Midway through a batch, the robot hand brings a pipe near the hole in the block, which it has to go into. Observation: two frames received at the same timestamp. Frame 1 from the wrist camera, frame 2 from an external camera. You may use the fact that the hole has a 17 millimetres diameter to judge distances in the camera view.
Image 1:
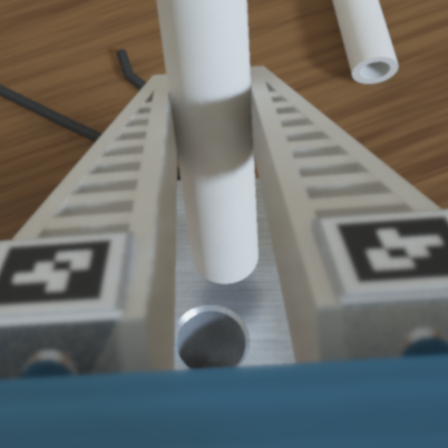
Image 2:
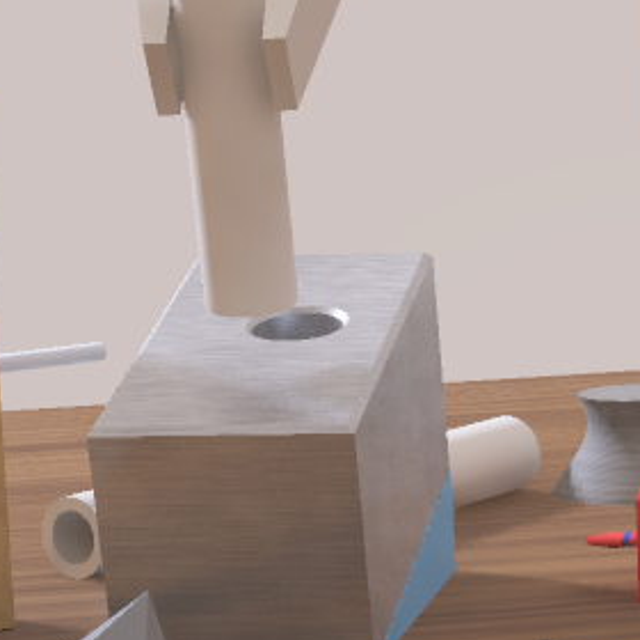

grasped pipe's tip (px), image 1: (224, 254)
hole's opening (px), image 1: (210, 339)
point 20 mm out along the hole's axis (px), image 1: (204, 293)
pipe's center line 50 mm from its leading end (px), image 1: (211, 112)
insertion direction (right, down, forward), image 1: [0.12, 0.77, 0.63]
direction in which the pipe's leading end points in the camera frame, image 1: [0.12, 0.77, 0.63]
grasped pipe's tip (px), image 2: (252, 302)
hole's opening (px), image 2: (297, 323)
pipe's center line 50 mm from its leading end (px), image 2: (224, 28)
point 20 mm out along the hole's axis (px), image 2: (287, 219)
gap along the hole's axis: 10.3 mm
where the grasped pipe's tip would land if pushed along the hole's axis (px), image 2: (257, 356)
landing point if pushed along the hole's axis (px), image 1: (226, 278)
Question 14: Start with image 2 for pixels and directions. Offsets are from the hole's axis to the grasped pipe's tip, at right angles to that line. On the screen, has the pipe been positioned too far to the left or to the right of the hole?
It has been positioned too far to the left.
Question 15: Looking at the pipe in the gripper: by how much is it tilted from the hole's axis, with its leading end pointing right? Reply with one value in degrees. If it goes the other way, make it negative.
0
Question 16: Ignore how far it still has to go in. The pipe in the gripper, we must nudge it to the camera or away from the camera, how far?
Away from the camera, 15.9 mm.
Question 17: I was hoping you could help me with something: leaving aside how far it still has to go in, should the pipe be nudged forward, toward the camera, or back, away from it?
back
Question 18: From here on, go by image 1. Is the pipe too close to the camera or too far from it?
Too far
